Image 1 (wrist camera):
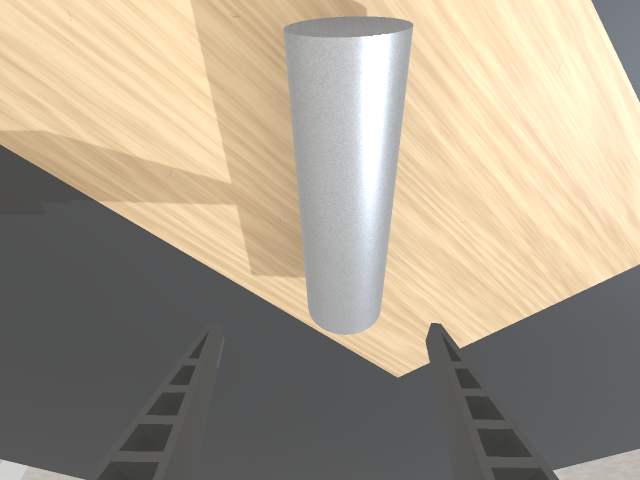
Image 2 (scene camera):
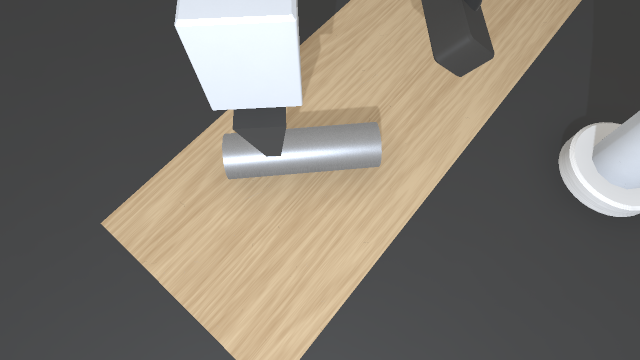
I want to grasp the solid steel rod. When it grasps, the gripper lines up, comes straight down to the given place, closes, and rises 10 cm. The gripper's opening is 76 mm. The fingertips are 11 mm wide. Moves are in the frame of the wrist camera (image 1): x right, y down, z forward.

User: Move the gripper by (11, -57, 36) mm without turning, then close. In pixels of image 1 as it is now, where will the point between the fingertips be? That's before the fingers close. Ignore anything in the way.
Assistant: (347, 190)

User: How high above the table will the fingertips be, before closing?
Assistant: 10 mm

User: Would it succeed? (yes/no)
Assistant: yes

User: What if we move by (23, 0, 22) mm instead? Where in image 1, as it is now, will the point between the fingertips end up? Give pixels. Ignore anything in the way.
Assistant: (377, 318)

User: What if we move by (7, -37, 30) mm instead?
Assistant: (338, 232)
